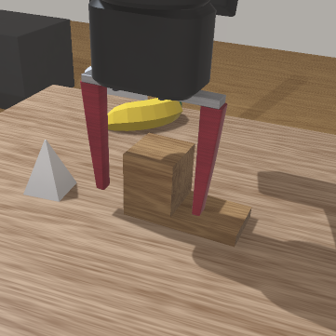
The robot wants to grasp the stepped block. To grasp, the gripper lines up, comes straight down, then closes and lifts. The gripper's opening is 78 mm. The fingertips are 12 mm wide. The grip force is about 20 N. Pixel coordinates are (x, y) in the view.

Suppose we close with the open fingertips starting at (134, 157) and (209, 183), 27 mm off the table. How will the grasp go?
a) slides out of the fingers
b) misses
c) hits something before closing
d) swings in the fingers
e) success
e
